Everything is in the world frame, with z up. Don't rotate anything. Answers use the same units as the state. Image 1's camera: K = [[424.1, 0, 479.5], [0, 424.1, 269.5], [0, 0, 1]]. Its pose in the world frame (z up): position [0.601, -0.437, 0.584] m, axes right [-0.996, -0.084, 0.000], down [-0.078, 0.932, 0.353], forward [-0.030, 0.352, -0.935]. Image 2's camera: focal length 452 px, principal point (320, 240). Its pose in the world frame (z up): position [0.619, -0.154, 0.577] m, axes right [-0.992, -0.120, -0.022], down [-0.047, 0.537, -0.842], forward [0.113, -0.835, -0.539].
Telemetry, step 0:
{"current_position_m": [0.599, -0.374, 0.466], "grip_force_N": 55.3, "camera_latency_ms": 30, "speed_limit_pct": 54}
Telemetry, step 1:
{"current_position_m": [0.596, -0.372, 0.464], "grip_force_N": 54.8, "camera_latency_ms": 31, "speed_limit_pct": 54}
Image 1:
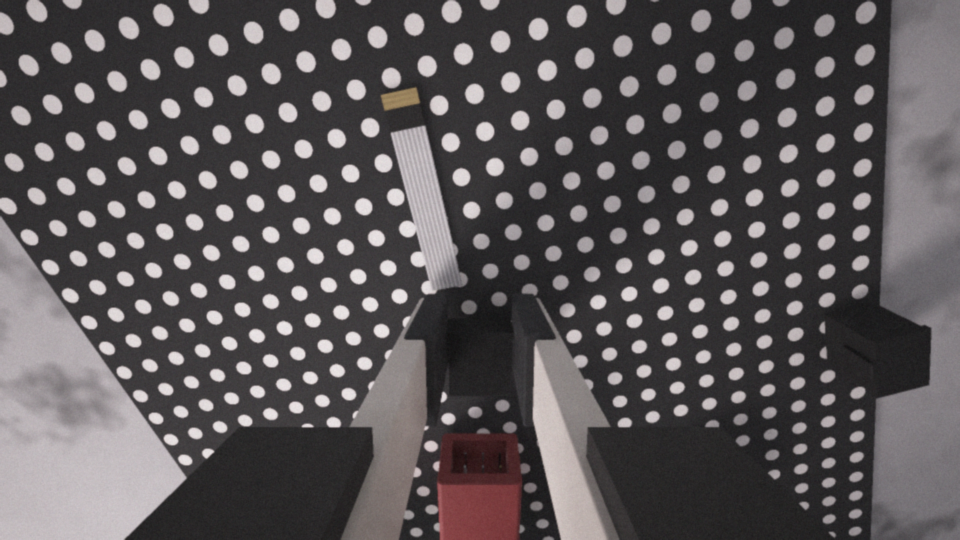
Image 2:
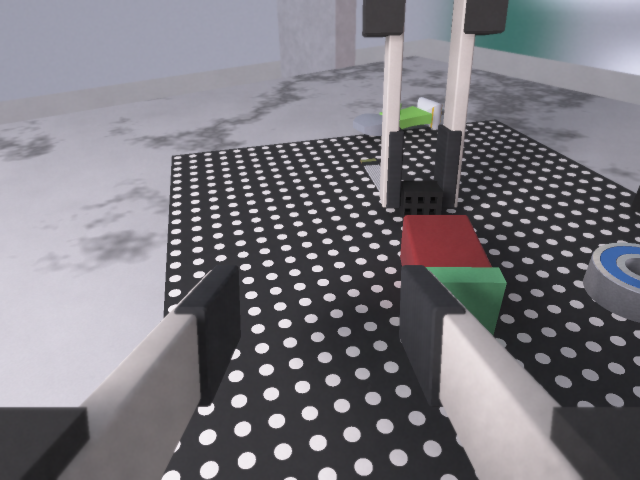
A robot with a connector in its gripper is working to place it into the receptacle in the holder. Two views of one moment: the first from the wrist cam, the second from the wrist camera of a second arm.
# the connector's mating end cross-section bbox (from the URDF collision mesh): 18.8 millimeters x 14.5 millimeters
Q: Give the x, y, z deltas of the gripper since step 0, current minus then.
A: [-0.003, 0.002, -0.002]

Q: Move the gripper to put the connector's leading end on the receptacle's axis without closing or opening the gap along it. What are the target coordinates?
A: [0.596, -0.372, 0.464]

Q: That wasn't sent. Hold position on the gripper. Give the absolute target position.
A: [0.596, -0.372, 0.464]

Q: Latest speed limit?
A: 54%
